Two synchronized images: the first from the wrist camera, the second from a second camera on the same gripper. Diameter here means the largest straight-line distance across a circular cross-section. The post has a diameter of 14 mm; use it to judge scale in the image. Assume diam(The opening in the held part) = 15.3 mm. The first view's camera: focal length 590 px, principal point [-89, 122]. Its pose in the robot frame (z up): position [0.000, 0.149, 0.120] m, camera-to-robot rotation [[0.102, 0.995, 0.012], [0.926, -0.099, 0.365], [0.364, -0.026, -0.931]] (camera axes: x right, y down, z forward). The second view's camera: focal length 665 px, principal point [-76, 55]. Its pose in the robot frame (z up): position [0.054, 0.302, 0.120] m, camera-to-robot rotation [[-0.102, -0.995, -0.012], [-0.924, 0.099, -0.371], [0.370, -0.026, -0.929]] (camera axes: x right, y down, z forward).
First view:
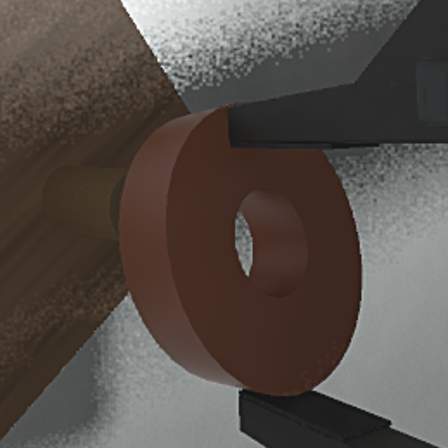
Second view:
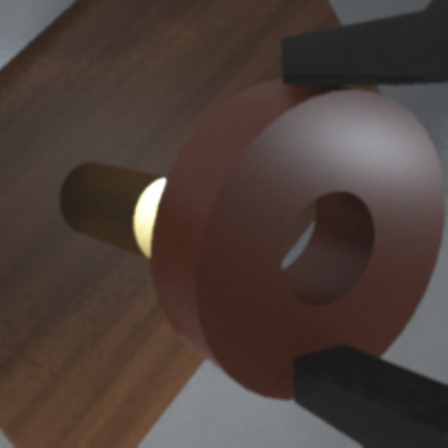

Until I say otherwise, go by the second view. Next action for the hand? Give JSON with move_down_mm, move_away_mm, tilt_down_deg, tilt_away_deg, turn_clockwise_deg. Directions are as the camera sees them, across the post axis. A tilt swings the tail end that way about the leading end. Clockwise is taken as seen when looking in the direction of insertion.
{"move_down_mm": 3.7, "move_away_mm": -0.5, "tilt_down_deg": -10, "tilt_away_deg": 0, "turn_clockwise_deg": 0}
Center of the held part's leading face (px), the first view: [218, 242]
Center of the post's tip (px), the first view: [139, 207]
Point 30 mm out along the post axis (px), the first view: [294, 230]
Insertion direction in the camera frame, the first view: [-0.36, 0.03, 0.93]
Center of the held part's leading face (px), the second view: [273, 222]
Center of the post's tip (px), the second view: [169, 220]
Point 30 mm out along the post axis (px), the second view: [343, 270]
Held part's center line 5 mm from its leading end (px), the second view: [303, 237]
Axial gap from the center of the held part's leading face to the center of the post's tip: 18.8 mm
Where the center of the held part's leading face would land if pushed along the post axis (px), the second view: [176, 199]
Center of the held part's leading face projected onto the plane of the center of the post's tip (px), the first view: [133, 226]
